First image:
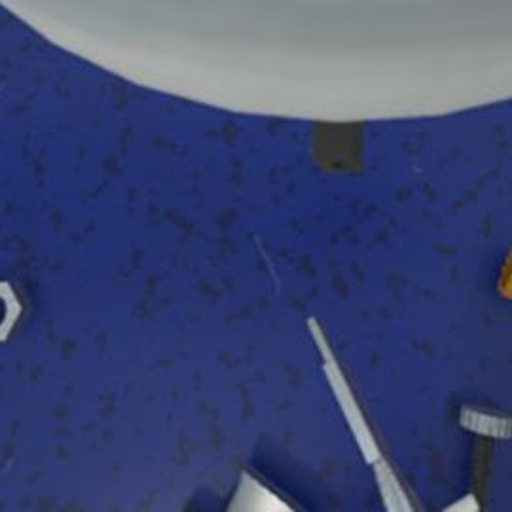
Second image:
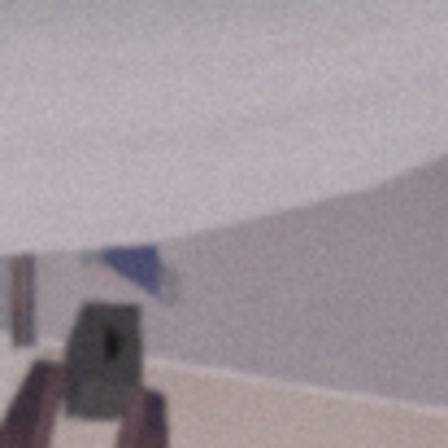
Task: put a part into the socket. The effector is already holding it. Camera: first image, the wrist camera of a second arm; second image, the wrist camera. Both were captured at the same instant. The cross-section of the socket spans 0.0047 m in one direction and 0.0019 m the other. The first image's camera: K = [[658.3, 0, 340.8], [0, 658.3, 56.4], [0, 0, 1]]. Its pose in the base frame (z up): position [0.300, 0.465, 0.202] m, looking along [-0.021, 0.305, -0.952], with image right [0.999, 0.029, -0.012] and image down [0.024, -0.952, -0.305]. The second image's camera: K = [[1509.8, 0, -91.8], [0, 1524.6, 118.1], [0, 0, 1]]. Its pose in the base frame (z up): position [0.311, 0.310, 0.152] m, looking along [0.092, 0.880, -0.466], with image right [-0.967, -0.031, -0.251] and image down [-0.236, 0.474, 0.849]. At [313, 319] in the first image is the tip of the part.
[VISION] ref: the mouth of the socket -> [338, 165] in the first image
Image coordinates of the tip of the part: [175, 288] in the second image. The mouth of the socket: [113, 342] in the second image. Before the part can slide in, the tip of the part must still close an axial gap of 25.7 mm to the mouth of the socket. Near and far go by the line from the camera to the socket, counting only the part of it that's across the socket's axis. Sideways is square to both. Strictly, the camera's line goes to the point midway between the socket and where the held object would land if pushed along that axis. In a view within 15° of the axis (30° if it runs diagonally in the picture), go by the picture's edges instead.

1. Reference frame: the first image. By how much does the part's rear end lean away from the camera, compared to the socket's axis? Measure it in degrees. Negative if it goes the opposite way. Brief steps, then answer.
If it were straight, the part would be seen about 87° from end-on
It's seen about 80° from end-on
Its rear end leans 87 - 80 = 7° closer to the camera, so its tip points farther from the camera
So: -7
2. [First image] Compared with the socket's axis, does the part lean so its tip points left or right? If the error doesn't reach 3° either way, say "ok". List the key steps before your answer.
Tip at [313, 319]
20 mm back along its center line: [372, 443]
If it were straight, that would be at [306, 461]
The difference has a component of 65.3 px right
At about 6.63 px/mm, that's 65.3 / 6.63 = 9.8 mm
Its rear end leans asin(9.8 / 20) = 29° that way, so its tip points left
So: left
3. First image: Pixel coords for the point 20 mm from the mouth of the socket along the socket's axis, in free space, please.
[334, 282]
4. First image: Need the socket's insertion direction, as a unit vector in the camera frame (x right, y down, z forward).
[0.03, -0.90, 0.43]
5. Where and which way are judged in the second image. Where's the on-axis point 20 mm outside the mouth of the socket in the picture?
[135, 301]
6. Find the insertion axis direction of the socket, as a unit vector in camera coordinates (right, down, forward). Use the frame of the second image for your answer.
[0.00, 0.36, 0.93]
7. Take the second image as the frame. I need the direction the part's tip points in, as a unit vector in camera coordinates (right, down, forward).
[0.51, 0.34, 0.79]
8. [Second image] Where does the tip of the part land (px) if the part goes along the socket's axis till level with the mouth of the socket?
[140, 343]
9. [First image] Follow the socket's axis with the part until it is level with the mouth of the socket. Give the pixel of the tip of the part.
[320, 166]
